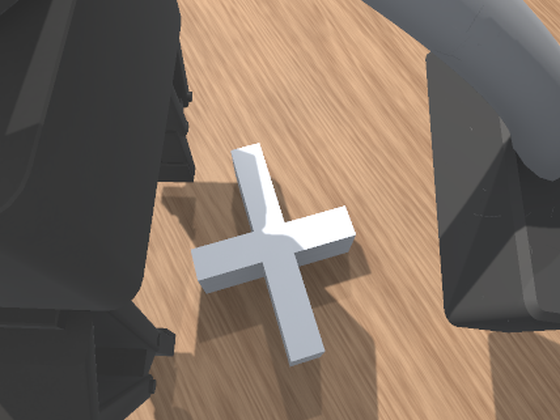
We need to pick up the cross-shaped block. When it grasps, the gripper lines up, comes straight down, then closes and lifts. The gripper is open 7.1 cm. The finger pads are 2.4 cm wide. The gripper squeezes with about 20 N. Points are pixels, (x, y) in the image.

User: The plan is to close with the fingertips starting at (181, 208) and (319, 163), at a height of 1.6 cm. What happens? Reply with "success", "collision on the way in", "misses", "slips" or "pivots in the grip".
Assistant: success
